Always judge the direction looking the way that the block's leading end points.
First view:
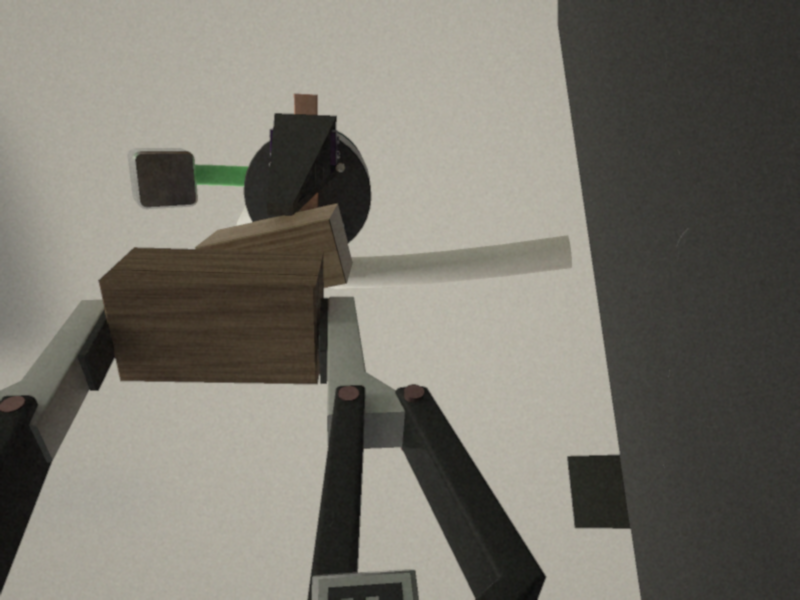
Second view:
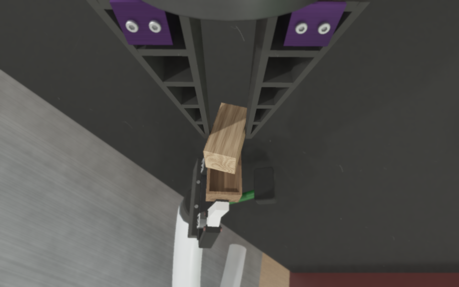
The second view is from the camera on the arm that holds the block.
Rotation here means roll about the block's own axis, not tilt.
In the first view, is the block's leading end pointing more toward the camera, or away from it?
Toward
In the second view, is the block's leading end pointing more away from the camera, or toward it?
Away
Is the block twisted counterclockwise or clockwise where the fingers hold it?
Clockwise
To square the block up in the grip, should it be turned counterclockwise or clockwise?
Counterclockwise
